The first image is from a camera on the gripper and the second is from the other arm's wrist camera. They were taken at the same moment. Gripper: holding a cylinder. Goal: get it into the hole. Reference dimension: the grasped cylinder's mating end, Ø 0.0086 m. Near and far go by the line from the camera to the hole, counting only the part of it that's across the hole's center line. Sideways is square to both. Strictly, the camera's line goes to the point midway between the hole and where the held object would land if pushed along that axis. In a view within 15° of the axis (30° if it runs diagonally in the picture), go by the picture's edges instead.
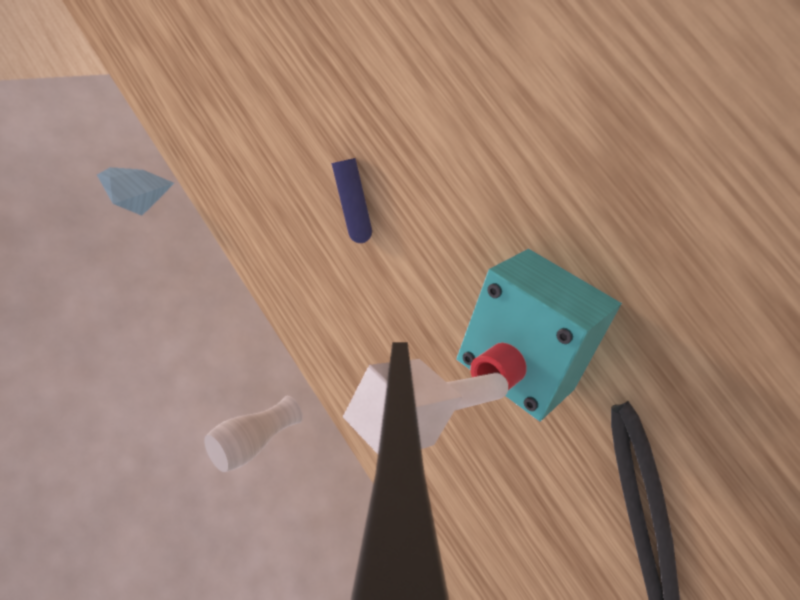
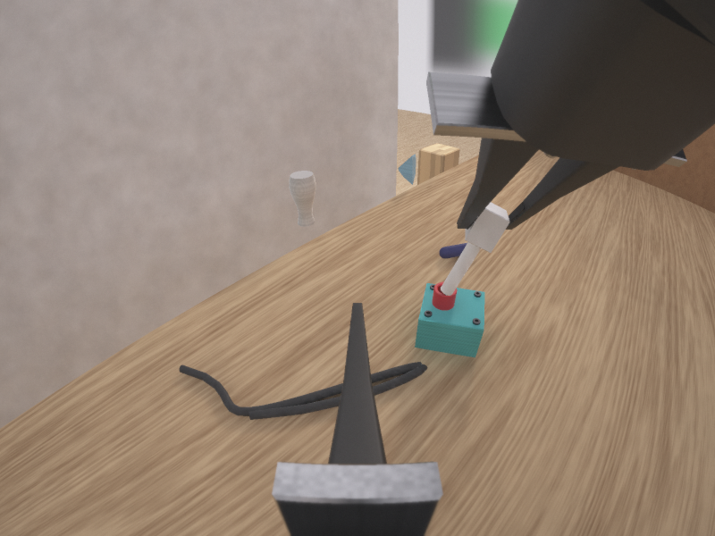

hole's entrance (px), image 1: (488,376)
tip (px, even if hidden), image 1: (497,386)
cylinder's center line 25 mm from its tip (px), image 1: (458,394)
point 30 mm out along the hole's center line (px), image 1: (434,417)
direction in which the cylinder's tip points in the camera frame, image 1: [0.62, 0.01, 0.79]
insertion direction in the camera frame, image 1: [0.66, -0.32, 0.68]
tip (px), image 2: (445,291)
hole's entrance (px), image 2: (445,288)
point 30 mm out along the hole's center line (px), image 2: (451,250)
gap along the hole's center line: 1.4 mm
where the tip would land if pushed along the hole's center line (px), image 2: (445,293)
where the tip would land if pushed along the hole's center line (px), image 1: (499,384)
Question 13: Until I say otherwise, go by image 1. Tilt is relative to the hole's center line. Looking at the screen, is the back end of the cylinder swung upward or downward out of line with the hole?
upward
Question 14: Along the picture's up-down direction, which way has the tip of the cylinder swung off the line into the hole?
Downward
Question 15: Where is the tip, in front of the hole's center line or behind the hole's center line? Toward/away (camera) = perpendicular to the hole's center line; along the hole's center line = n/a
in front
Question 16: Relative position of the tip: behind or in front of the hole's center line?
in front
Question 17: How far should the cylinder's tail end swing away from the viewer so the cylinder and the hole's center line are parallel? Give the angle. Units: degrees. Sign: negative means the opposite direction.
17
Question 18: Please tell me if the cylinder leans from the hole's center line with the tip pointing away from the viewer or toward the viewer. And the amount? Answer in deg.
17° away
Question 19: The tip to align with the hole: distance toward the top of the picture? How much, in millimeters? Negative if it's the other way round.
4.3
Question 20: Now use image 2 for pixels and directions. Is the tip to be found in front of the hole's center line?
yes
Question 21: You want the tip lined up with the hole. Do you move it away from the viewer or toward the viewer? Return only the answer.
away
